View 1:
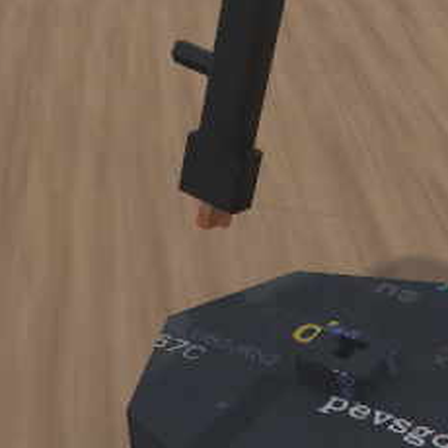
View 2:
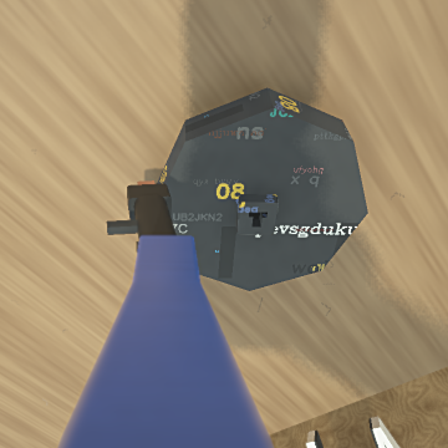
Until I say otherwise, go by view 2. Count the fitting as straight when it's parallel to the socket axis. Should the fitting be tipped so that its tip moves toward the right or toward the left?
Its tip should move toward the right.
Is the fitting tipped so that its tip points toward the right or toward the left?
Its tip points toward the left.
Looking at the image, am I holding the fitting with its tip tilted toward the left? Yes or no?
Yes
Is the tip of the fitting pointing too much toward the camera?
No
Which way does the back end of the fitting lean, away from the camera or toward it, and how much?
Toward the camera, 10 degrees.
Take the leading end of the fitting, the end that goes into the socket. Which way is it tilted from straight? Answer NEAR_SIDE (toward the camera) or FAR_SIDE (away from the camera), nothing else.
FAR_SIDE
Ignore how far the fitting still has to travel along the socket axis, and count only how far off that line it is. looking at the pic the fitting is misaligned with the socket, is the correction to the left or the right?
to the right
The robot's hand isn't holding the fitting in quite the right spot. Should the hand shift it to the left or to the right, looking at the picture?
It should shift it to the right.
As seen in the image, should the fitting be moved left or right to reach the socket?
Right
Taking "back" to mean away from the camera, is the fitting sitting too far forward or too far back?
too far forward
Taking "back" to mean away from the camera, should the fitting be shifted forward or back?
back
